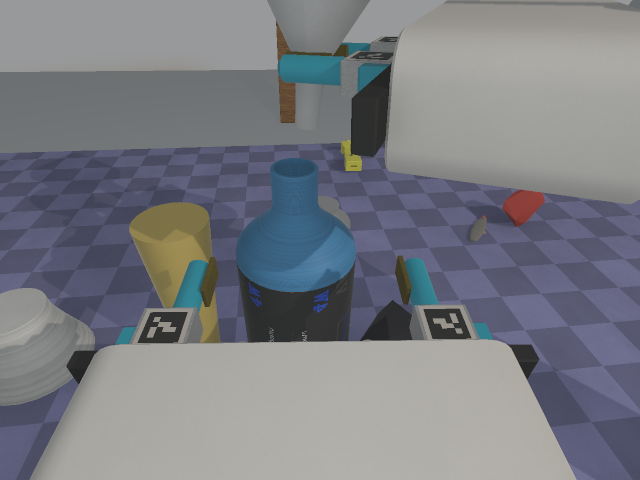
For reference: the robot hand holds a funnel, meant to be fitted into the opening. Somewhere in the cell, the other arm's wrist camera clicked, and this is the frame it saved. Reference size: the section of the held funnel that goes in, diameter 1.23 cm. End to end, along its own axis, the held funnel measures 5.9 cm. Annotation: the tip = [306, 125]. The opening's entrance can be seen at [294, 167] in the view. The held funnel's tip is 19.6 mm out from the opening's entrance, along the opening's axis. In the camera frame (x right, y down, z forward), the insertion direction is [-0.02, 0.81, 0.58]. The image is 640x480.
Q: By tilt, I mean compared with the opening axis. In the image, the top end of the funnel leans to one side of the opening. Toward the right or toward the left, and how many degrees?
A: Toward the right, 4°
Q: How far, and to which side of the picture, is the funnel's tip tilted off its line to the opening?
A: 4° to the left
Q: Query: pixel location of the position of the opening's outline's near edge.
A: [294, 176]
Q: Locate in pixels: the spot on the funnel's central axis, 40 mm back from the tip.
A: [314, 18]
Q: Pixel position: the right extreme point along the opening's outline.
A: [315, 167]
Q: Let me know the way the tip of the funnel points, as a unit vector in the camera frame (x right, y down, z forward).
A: [-0.09, 0.81, 0.58]
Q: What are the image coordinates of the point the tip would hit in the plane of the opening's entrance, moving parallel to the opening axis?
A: [306, 168]
